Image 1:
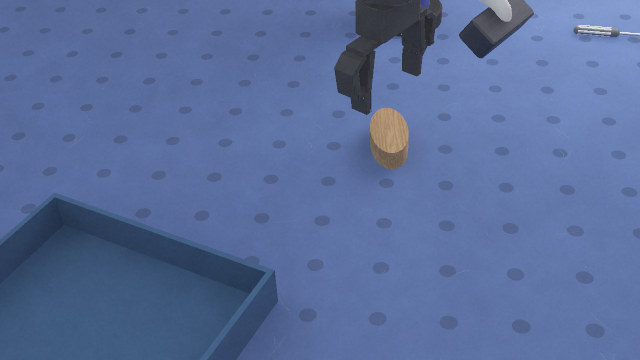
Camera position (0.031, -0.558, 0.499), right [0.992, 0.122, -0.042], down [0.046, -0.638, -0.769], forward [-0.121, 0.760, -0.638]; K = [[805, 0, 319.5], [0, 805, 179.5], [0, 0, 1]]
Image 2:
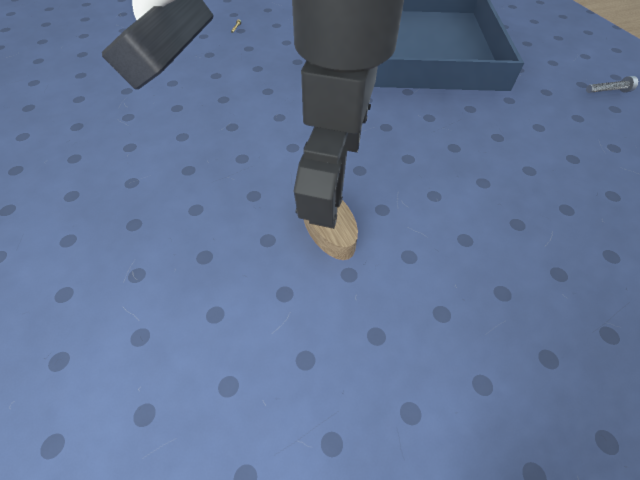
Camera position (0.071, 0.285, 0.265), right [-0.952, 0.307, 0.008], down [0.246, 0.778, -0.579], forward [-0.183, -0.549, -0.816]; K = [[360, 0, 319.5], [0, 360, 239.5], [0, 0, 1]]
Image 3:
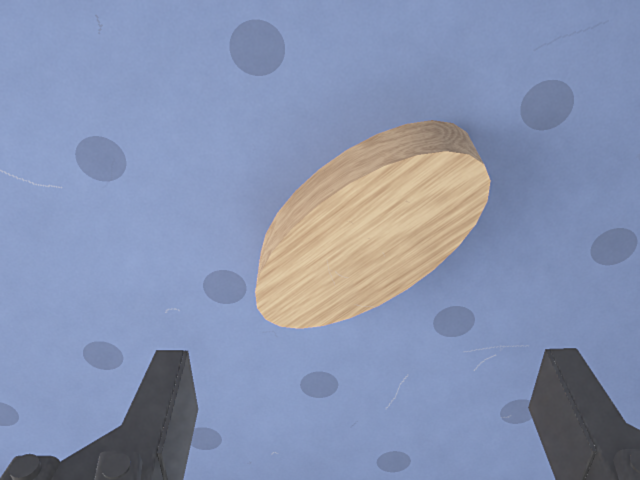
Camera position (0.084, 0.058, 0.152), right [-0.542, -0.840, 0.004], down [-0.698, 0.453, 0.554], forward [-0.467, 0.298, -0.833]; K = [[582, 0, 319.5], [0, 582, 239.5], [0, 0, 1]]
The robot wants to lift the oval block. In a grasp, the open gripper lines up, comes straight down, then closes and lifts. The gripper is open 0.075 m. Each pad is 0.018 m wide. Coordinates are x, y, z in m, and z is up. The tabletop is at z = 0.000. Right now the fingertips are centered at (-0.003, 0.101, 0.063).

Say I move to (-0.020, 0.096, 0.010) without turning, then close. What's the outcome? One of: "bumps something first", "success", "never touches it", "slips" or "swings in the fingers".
bumps something first

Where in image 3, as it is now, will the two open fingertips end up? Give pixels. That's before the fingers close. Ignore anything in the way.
(274, 276) and (518, 275)

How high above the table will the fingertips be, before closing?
0.010 m

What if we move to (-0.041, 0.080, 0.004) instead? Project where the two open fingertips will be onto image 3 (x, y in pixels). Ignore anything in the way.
(355, 287) and (586, 286)

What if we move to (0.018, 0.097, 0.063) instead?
(146, 311) and (520, 310)

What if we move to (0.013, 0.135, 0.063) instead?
(33, 397) and (368, 395)

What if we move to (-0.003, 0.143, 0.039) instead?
(91, 370) and (363, 369)

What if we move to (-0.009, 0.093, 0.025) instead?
(256, 276) and (529, 275)
